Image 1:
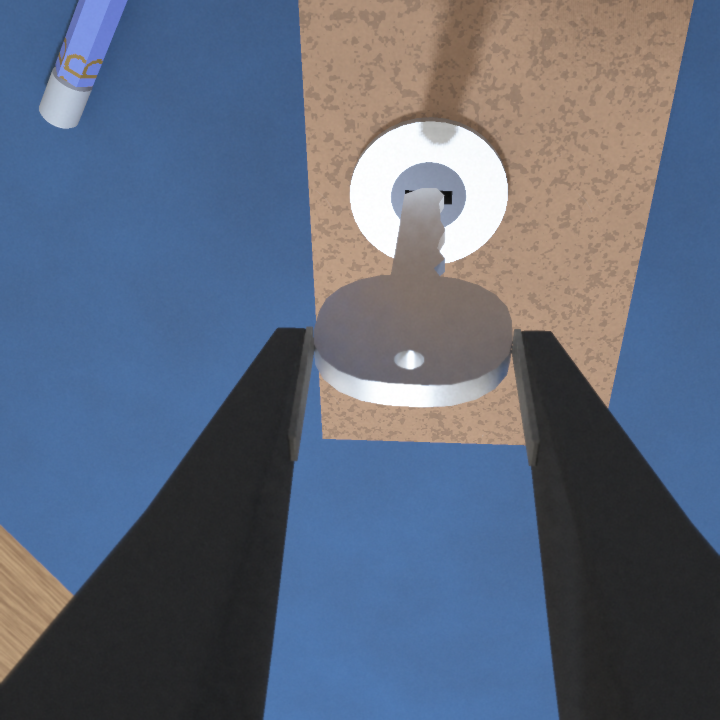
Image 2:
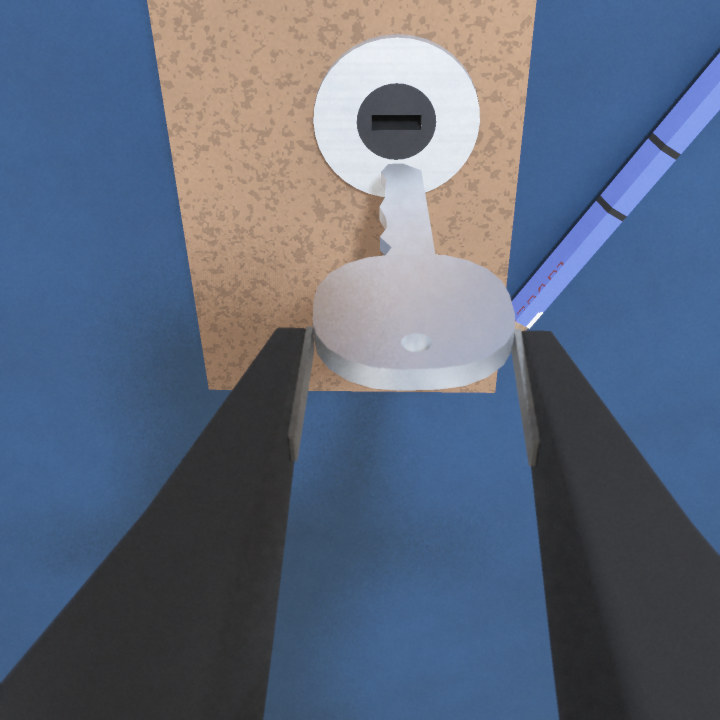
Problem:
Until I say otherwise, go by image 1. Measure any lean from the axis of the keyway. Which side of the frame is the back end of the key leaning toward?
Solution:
Left

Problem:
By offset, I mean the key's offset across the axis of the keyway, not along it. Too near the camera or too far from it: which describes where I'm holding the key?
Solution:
Too near the camera.

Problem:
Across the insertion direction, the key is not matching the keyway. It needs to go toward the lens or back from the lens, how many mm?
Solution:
Back from the lens, 5.2 mm.
